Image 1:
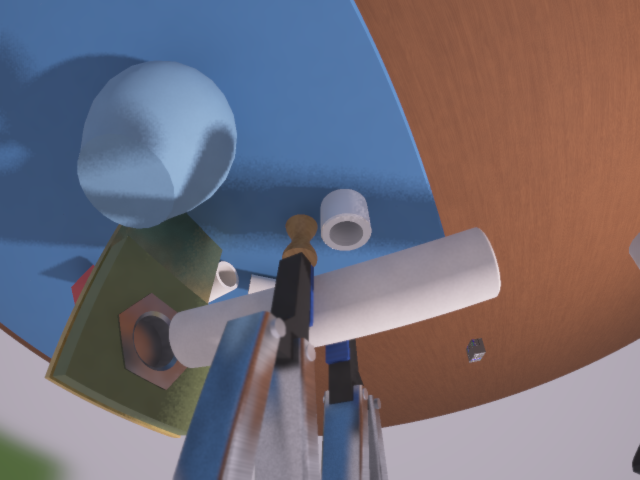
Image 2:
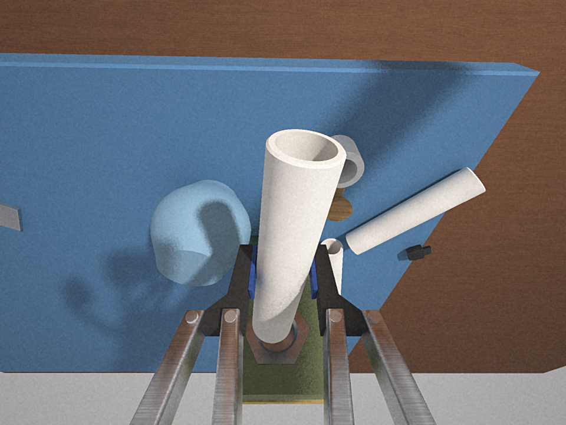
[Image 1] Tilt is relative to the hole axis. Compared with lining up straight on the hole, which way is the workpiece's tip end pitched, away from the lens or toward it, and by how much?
Toward the lens, 7°
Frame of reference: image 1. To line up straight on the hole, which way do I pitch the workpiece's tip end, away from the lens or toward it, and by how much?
Away from the lens, 7°
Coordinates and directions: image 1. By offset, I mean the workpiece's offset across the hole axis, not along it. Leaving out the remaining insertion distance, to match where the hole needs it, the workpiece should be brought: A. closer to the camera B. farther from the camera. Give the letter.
B
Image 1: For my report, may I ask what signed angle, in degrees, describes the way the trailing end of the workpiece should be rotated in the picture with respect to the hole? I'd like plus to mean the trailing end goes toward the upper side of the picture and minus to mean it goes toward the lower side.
+2°
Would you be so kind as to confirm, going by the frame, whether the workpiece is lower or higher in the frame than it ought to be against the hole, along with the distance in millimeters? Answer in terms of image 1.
Lower, 2.9 mm
